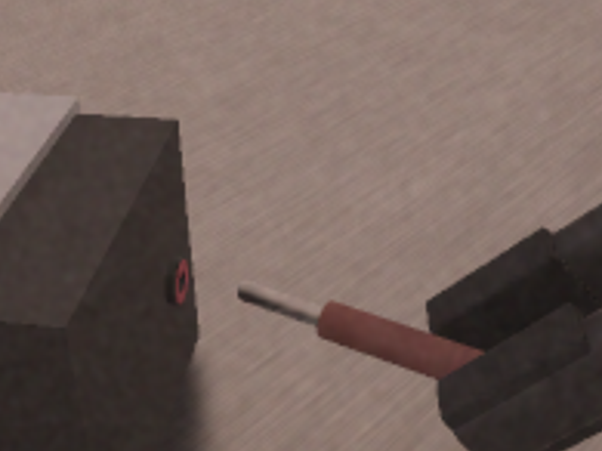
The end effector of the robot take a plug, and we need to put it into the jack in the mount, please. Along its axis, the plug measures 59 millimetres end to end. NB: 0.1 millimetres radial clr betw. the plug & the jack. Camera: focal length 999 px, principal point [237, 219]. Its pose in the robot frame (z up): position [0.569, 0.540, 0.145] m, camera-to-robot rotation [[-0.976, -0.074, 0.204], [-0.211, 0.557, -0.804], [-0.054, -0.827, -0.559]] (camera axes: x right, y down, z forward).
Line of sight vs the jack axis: 75.3°

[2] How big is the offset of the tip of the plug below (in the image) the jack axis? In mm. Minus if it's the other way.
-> 0
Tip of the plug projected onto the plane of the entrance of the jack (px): [182, 284]
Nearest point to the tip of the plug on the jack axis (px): [241, 287]

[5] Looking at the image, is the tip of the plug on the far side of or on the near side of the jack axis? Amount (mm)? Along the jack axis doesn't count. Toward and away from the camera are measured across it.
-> Unclear from this view: somewhere between 8 mm to the near side and 2 mm to the far side. A closer look or another angle would help.

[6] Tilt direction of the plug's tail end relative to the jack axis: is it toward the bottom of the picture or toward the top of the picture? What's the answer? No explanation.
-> Down

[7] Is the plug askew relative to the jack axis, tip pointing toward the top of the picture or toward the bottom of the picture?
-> Up

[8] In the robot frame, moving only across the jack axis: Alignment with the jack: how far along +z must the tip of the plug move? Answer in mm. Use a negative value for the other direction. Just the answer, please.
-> +1

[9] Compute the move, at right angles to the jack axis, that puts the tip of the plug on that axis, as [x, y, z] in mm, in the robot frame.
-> [0.0, 0.0, 0.6]
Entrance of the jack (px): [181, 281]
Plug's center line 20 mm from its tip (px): [335, 322]
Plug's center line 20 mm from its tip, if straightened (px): [346, 299]
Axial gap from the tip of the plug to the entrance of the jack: 12 mm

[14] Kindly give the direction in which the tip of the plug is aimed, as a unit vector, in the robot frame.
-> [0.94, -0.33, 0.01]
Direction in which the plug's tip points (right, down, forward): [-0.85, -0.26, 0.45]

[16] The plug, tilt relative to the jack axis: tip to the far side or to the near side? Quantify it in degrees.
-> 15.0° to the far side
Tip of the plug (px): [241, 289]
